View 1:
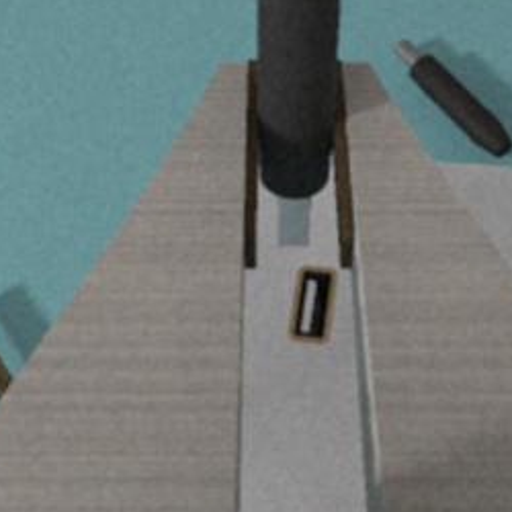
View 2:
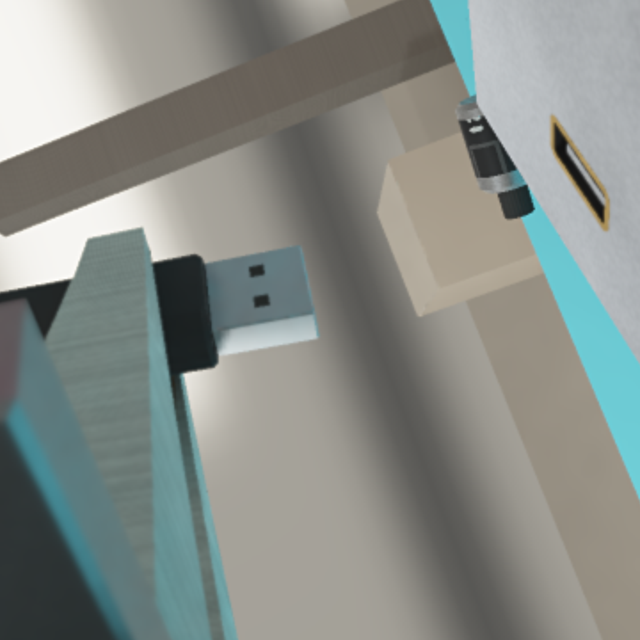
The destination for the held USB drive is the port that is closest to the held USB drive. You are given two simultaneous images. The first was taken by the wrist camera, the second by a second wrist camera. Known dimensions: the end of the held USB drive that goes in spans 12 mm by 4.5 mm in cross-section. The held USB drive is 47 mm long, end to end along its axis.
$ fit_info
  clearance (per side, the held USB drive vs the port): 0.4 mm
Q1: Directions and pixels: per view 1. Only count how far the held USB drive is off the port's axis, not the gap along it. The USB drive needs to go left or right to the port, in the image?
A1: Right
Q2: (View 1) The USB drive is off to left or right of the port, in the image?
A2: Left
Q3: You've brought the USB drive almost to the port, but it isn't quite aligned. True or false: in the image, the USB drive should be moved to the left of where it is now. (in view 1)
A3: False
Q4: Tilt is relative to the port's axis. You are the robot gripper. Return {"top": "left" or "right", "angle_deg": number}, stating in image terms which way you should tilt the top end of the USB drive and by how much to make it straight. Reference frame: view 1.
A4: {"top": "left", "angle_deg": 7.3}
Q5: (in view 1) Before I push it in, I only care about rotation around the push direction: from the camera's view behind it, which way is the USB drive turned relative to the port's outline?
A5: Counterclockwise
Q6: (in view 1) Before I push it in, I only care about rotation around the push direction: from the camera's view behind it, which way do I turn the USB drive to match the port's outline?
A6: Clockwise
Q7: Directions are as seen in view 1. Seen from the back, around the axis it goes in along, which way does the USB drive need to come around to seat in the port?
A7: Clockwise
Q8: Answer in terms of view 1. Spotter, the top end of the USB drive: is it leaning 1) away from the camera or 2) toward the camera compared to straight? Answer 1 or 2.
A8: 1
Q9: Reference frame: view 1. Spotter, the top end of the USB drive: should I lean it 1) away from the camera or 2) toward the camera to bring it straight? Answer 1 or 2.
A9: 2
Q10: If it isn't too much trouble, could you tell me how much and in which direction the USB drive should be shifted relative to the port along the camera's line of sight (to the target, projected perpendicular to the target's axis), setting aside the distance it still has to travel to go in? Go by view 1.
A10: 2.6 mm away from the camera
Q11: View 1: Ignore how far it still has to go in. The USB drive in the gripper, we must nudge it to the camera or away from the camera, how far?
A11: Away from the camera, 2.6 mm.
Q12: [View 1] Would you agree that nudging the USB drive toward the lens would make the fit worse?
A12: Yes
